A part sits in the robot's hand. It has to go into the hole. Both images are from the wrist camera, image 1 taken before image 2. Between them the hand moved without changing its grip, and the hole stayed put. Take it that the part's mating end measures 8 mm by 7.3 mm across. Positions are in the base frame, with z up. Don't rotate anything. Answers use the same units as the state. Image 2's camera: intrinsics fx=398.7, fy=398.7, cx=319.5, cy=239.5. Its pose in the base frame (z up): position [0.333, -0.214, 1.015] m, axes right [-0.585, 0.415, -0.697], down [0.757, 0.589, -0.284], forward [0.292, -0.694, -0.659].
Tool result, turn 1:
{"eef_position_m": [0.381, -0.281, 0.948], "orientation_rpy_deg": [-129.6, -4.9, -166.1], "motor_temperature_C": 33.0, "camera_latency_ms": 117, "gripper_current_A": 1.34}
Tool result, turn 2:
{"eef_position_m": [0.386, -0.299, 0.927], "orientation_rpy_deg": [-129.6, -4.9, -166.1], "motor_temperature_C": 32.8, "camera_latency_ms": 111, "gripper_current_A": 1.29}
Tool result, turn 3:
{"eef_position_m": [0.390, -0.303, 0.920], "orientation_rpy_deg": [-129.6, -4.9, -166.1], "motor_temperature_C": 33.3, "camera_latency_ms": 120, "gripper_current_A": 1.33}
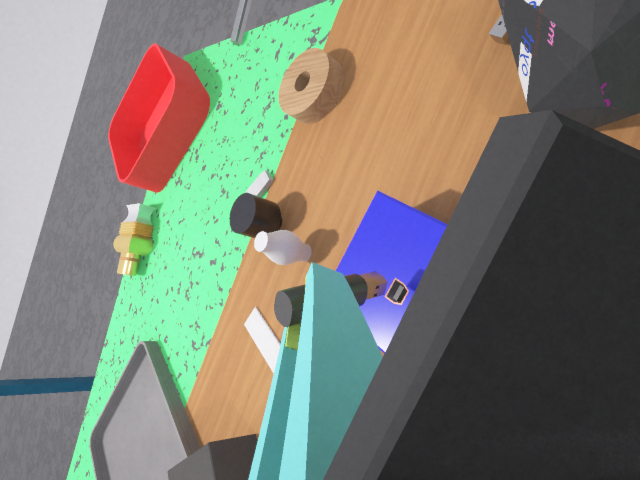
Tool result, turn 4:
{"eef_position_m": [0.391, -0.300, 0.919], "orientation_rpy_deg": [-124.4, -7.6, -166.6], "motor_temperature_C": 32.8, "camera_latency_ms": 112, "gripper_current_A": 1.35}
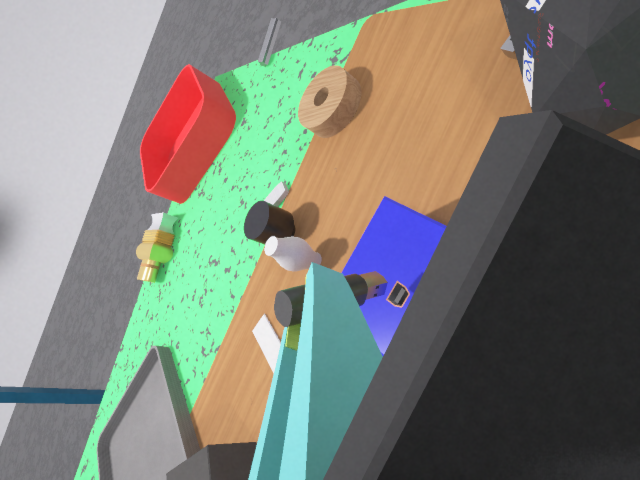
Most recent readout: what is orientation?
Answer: [-124.4, -7.6, -166.6]

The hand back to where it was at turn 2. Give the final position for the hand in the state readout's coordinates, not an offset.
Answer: [0.386, -0.299, 0.927]
